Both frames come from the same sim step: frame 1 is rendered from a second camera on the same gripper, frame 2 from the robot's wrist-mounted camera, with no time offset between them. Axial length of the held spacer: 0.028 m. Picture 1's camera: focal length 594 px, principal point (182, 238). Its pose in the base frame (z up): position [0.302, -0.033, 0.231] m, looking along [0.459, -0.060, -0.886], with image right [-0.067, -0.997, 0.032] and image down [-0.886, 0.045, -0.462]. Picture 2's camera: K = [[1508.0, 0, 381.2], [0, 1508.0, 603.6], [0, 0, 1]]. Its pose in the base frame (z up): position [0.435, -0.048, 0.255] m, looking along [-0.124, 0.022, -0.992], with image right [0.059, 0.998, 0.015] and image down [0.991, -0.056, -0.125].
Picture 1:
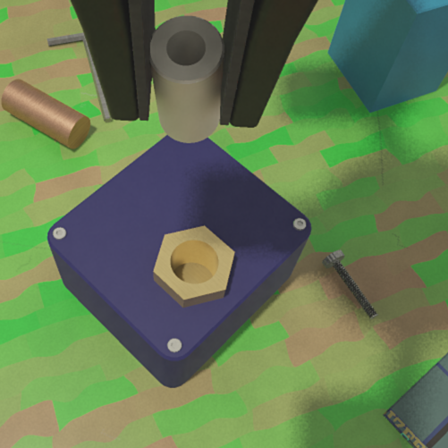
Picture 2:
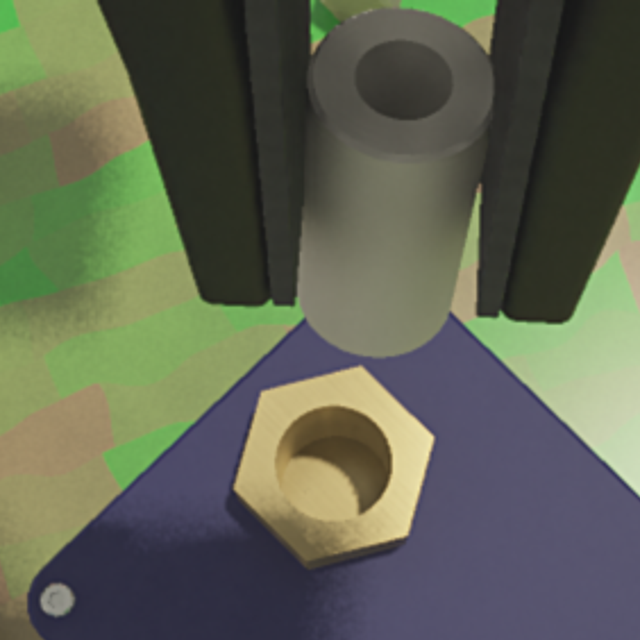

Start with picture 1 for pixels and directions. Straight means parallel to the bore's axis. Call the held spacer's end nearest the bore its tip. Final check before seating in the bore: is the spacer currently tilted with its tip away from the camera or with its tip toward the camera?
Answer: It is tilted with its tip 14° away from the camera.
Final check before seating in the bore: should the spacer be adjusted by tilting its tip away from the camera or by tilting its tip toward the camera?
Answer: It should be adjusted by tilting its tip 14° toward the camera.
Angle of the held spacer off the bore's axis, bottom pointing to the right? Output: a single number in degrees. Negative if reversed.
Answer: +3
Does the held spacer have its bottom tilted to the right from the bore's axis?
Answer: Yes
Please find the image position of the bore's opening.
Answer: (194, 261)
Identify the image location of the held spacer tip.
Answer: (189, 114)
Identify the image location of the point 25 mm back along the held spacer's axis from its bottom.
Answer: (186, 55)
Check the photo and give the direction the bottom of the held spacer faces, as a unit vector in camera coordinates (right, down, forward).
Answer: [0.03, 0.24, 0.97]
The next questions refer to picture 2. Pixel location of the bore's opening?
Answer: (334, 463)
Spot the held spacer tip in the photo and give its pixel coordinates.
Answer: (375, 288)
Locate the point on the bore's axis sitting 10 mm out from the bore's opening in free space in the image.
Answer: (332, 447)
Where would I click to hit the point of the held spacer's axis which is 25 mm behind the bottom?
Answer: (400, 104)
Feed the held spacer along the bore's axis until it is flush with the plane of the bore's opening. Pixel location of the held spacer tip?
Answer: (369, 470)
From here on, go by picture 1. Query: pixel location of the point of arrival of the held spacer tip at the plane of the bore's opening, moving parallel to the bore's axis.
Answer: (179, 258)
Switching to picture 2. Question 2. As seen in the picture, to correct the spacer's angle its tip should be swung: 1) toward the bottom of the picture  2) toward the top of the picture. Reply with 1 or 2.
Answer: 2
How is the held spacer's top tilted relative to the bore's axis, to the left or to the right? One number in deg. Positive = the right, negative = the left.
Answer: +4
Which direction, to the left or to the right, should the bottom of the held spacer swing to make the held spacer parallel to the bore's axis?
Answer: Right
